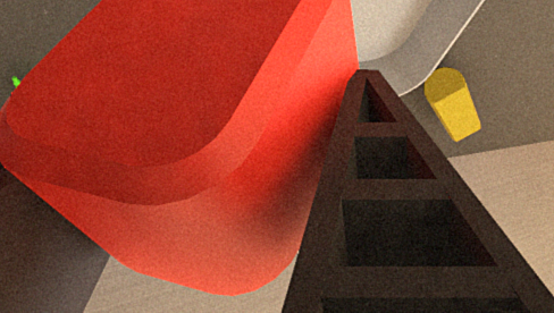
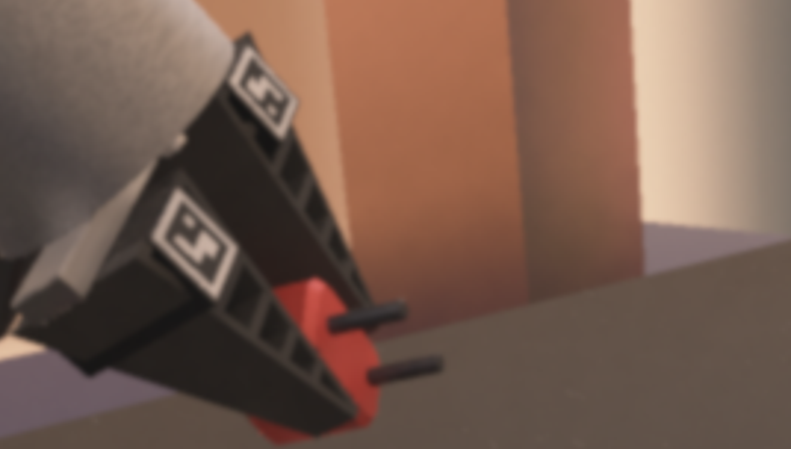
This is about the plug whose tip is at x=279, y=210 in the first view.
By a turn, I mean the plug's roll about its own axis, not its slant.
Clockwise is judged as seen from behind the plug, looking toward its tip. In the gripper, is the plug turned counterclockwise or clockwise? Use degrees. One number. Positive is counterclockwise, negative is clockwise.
-14
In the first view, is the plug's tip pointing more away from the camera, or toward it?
away
